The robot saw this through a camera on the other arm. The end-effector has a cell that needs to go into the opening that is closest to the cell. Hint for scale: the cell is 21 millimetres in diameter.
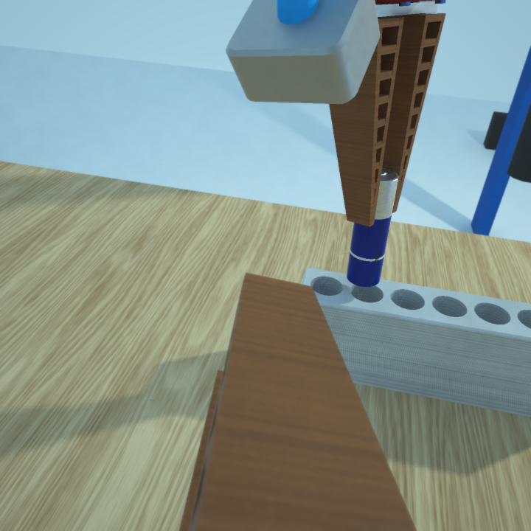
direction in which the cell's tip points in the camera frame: [-0.02, 0.84, 0.54]
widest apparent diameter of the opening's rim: 34 px
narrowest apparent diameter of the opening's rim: 19 px
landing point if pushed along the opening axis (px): (360, 289)
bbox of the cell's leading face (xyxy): [346, 269, 379, 287]
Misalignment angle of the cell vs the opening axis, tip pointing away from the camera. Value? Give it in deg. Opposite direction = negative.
-1
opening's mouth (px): (366, 292)
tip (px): (363, 278)
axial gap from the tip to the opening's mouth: 8.8 mm
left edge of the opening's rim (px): (350, 288)
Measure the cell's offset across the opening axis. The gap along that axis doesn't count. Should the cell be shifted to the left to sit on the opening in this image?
No
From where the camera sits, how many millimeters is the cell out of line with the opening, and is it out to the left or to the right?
4.1 mm, to the left
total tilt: 2 degrees
